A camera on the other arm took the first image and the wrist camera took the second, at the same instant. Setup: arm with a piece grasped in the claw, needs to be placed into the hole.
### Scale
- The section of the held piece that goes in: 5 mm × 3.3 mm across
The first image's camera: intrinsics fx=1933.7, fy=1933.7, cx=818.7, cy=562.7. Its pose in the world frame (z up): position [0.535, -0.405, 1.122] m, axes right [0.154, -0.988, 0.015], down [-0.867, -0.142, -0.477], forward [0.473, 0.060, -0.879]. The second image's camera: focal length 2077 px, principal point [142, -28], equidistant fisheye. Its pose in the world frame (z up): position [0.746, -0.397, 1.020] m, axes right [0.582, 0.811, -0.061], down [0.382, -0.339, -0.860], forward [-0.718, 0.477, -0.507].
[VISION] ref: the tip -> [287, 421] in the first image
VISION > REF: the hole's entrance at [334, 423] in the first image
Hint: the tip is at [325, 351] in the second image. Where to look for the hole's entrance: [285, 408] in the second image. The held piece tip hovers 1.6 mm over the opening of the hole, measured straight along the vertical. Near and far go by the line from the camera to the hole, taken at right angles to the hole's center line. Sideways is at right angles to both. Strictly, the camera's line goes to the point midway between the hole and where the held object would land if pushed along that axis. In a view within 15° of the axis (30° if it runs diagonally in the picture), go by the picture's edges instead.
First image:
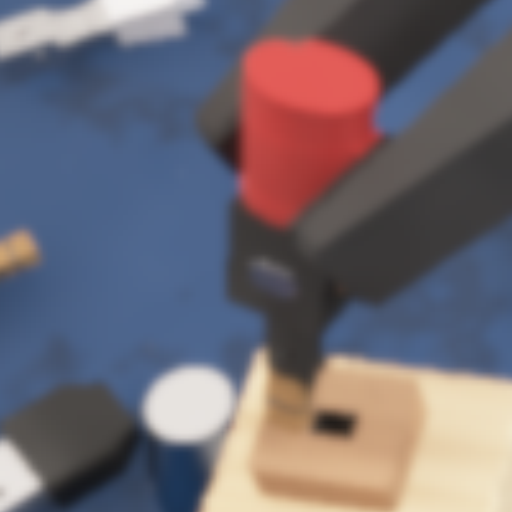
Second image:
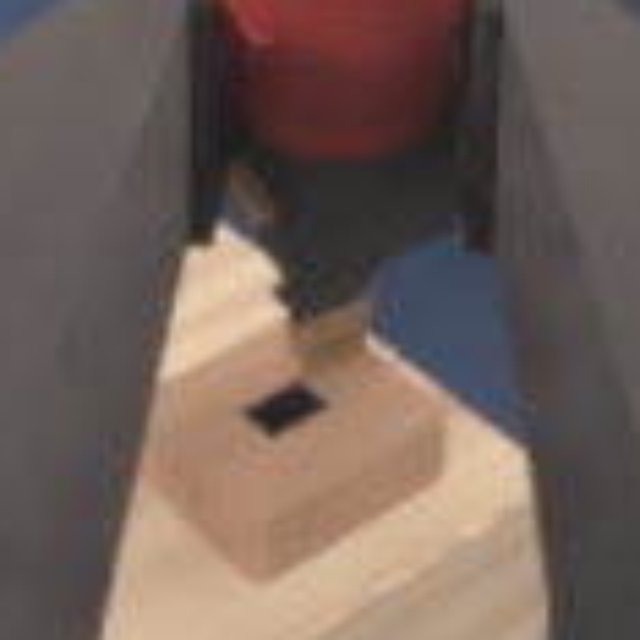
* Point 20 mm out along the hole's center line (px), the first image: [299, 331]
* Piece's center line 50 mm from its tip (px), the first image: [311, 83]
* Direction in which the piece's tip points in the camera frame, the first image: [-0.24, 0.67, 0.70]
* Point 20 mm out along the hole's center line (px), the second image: [279, 193]
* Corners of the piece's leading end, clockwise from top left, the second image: [286, 347], [344, 321], [365, 354], [306, 381]
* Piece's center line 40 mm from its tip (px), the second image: [347, 24]
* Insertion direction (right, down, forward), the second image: [0.06, 0.86, 0.51]
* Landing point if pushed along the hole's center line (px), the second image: [326, 367]
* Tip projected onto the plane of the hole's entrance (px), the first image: [290, 428]
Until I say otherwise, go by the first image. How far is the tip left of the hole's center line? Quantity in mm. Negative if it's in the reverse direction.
5.3
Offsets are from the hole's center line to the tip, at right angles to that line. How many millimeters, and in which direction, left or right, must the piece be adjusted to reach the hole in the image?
5.3 mm, right
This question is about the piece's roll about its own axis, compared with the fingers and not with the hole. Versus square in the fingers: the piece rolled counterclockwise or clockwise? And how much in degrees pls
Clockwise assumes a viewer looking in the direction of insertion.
Counterclockwise, 29.9°
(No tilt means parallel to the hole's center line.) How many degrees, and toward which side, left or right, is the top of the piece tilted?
18.4 degrees, right
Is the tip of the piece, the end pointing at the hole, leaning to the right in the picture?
No
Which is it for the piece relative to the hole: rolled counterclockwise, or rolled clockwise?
Clockwise
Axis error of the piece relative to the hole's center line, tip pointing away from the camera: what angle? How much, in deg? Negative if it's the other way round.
-8.3
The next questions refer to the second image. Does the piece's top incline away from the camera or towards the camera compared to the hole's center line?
Towards
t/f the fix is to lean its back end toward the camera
false
